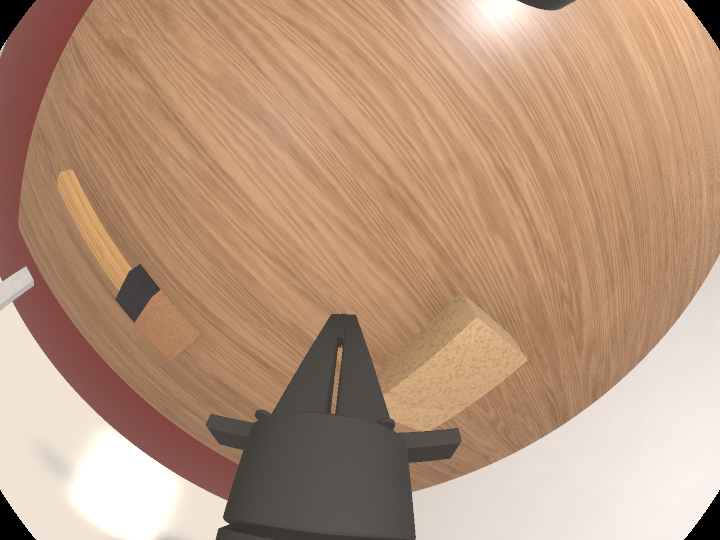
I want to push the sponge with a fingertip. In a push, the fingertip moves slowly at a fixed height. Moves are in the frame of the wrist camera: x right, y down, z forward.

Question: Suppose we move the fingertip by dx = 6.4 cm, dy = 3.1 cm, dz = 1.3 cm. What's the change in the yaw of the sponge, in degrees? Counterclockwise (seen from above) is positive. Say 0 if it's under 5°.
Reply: -20

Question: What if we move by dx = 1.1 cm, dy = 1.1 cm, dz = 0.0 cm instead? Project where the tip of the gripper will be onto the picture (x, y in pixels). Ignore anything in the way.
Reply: [363, 337]

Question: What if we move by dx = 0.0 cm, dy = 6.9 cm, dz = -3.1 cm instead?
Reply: [342, 455]
